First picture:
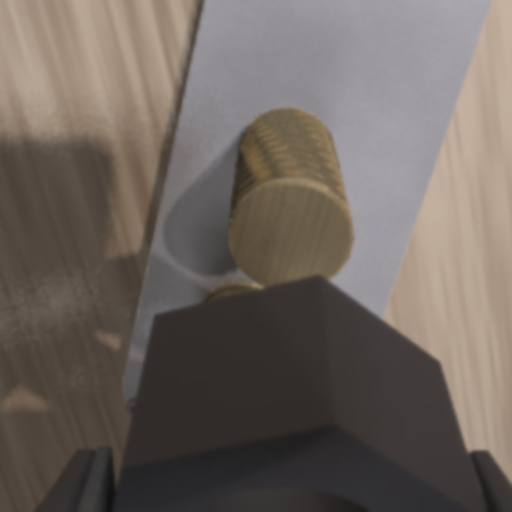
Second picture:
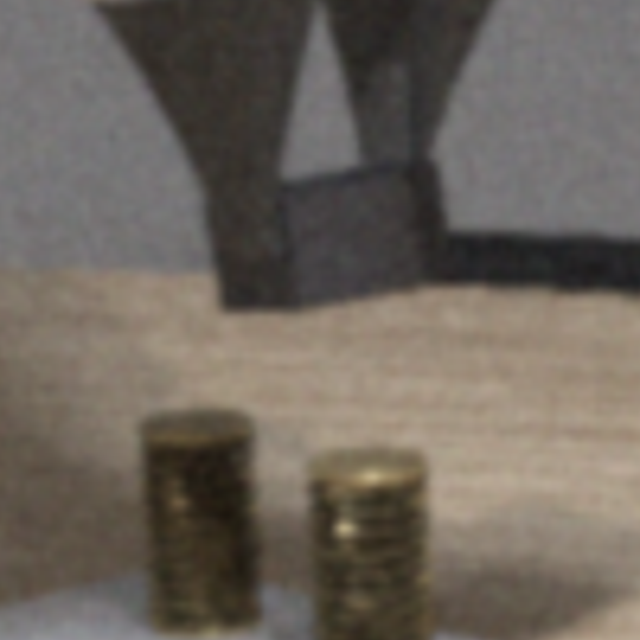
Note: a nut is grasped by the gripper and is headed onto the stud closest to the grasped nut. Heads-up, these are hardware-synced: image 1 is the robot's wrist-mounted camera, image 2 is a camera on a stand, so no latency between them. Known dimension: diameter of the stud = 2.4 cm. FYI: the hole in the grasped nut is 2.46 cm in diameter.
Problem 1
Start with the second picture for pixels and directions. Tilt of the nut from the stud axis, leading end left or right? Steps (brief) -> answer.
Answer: Leading end at (339, 292)
20 mm back along its center line: (321, 183)
If it were straight, that would be at (335, 182)
The difference has a component of 14.0 px left
At about 5.55 px/mm, that's 14.0 / 5.55 = 2.5 mm
Its tail end leans asin(2.5 / 20) = 7° that way, so its leading end points right
So: right
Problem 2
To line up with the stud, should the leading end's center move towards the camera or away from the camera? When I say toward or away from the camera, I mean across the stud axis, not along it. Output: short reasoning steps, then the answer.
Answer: The second picture: leading end at (339, 292), stud at (367, 460)
The first picture: leading end at (281, 394), stud at (291, 239)
Let g be the gap along the axis, d the offset away from the second picture's camera, and s the offset to the right in the second picture
s ≈ -4.0 mm
In the second picture it looks 30.5 mm out along the axis: 0.97 g + 0.24 d = 30.5
In the first picture it looks -2.5 mm across the axis (right is positive): -0.85 d - 0.52 s = -2.5
Solving: g = 30.1 mm, d = 5.4 mm
So: towards
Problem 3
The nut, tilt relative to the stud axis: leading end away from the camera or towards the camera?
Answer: towards
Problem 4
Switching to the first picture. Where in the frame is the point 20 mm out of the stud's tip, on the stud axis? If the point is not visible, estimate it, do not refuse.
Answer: (294, 308)
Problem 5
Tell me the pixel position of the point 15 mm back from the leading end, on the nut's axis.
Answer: (283, 507)
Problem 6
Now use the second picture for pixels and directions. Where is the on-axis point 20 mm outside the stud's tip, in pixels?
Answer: (363, 352)
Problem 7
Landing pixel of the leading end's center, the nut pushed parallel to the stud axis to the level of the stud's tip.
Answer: (345, 453)
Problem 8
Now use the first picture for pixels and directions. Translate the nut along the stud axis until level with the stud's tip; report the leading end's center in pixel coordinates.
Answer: (278, 269)
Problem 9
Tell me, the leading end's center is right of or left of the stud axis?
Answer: left
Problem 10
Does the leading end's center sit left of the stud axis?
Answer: yes
